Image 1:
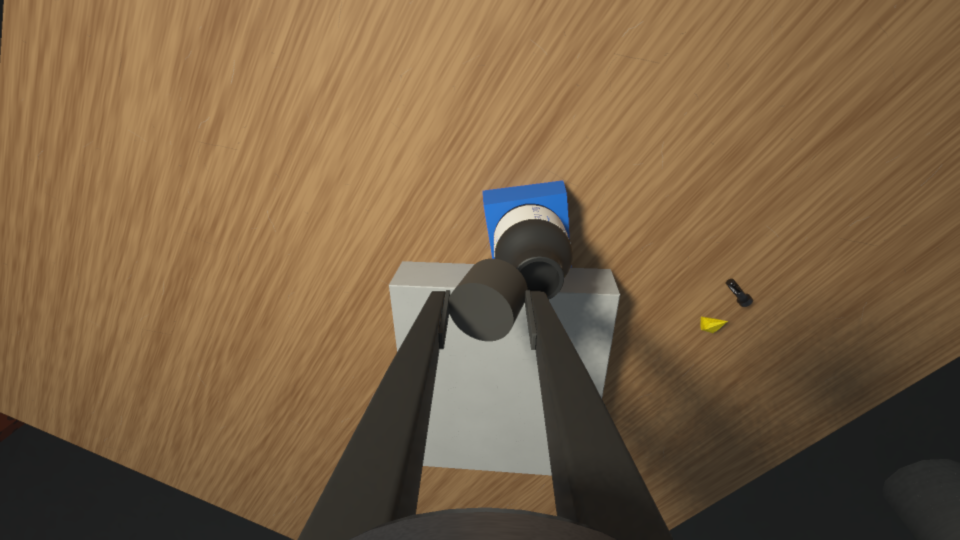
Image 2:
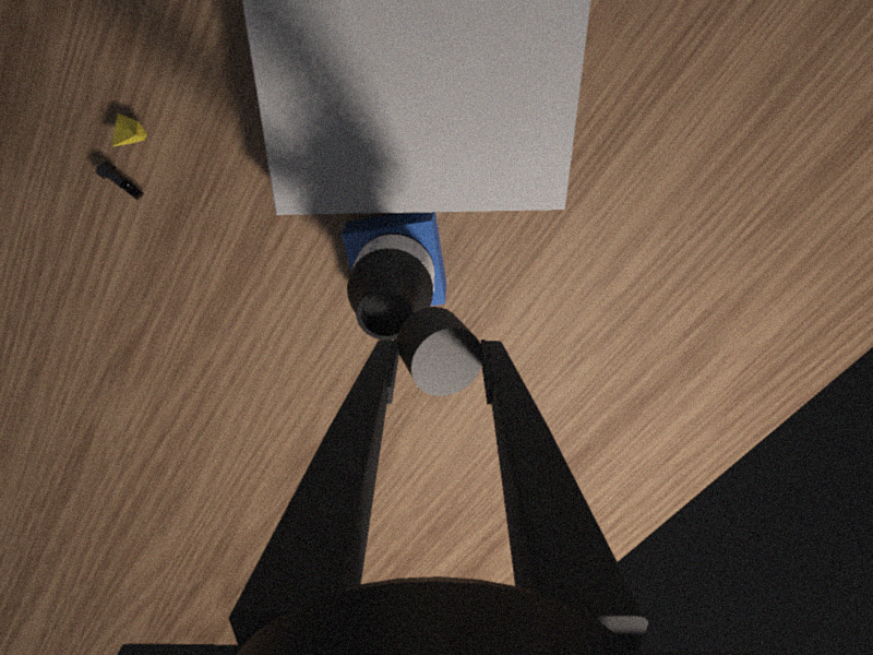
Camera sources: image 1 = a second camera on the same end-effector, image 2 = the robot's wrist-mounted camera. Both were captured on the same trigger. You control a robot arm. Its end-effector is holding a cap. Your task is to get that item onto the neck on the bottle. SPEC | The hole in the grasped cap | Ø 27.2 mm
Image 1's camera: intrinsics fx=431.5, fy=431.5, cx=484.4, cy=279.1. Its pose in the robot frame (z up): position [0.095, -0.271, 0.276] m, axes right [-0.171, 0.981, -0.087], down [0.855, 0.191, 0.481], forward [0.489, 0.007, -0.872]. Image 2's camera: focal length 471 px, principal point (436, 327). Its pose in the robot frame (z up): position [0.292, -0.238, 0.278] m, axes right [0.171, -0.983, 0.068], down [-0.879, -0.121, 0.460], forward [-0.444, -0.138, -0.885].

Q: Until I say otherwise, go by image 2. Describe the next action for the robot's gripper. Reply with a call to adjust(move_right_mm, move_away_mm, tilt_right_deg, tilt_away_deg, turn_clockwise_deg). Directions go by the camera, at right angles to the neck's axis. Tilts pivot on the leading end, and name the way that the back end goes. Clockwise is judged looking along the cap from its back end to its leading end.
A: adjust(-21.3, -0.9, -19, 6, 0)
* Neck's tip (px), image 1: (538, 280)
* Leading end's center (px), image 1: (497, 286)
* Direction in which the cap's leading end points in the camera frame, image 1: [0.35, -0.49, 0.80]
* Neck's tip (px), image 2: (384, 315)
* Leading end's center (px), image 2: (429, 338)
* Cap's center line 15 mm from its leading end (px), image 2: (441, 354)
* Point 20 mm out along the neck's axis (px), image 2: (379, 337)
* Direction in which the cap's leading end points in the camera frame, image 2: [-0.33, -0.40, 0.86]
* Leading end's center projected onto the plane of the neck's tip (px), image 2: (430, 324)
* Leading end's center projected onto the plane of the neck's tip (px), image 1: (496, 273)
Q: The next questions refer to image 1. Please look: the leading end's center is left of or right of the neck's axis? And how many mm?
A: 20.2 mm left
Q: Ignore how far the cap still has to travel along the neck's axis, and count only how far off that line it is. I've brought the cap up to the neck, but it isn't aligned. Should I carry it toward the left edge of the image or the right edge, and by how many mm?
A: The right edge, 20.2 mm
